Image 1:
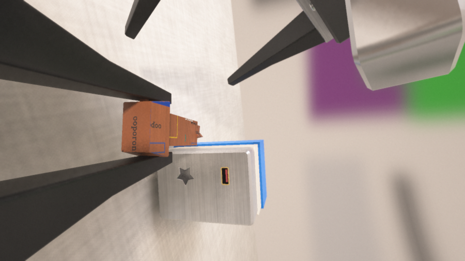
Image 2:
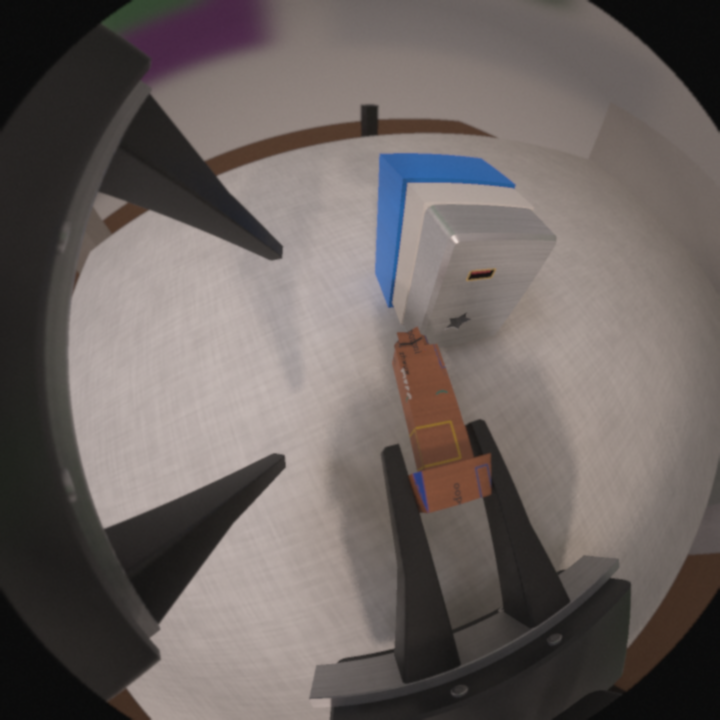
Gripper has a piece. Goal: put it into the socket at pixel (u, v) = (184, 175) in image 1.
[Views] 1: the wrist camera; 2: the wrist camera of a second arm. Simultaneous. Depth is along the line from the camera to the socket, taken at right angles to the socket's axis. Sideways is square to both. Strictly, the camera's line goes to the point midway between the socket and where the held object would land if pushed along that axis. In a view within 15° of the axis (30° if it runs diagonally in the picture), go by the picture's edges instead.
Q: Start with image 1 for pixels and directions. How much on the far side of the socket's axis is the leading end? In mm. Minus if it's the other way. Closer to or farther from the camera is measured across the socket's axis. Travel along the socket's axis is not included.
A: -24.9
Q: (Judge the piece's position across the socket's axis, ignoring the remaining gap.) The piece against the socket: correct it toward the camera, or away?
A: away
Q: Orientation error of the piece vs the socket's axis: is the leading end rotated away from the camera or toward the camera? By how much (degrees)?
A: away, 6°
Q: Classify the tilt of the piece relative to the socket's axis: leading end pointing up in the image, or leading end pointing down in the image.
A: down
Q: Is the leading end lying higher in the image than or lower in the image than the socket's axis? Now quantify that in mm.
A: higher, 28.9 mm
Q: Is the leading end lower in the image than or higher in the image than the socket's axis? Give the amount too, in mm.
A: higher, 28.9 mm
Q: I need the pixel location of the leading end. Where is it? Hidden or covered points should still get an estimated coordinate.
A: (194, 133)
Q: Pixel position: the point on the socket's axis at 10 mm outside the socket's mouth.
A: (178, 178)
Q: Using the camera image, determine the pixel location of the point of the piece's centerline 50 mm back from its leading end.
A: (156, 129)
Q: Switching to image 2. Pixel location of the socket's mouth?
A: (458, 321)
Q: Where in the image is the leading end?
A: (409, 337)
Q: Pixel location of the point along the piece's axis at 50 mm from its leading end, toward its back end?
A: (444, 462)
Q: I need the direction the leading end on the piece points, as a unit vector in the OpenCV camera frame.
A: [-0.15, -0.84, 0.51]
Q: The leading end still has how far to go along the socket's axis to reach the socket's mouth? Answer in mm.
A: 12.2 mm
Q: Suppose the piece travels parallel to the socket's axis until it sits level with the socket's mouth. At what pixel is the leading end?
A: (399, 313)
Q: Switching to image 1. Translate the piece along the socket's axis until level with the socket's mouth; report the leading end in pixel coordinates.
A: (201, 133)
